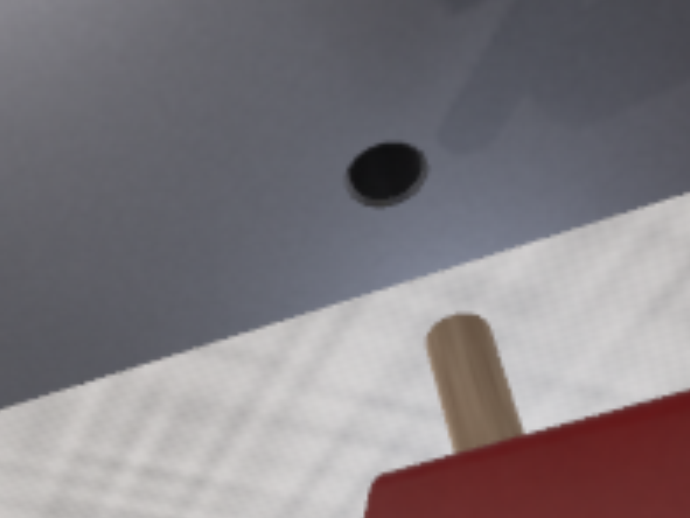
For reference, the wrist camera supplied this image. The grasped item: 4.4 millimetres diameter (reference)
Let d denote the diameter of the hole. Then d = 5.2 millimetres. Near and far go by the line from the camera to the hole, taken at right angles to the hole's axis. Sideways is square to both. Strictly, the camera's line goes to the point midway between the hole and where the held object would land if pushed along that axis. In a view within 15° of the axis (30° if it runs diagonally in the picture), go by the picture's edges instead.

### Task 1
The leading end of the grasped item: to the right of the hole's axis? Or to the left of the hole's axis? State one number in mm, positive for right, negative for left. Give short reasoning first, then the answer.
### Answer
Tip at (458, 339), hole at (386, 175)
Gap along the axis ≈ 15.1 mm
Pushed straight in, it lands at (421, 192)
Its miss has a component of 30.6 px right
Scale that way ≈ 14.27 px/mm
Offset = 30.6 / 14.27 = 2.1 mm
So: 2.1
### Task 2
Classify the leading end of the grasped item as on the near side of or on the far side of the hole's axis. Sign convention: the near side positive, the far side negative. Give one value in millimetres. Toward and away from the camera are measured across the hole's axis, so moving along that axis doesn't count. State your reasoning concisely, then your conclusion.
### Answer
Tip at (458, 339), hole at (386, 175)
Gap along the axis ≈ 15.1 mm
Pushed straight in, it lands at (421, 192)
Its miss has a component of 26.0 px to the far side
Scale that way ≈ 10.47 px/mm
Offset = 26.0 / 10.47 = 2.5 mm
So: -2.5
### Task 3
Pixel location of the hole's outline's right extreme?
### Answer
(422, 165)
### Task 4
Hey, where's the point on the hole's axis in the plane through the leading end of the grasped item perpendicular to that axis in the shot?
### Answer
(419, 322)
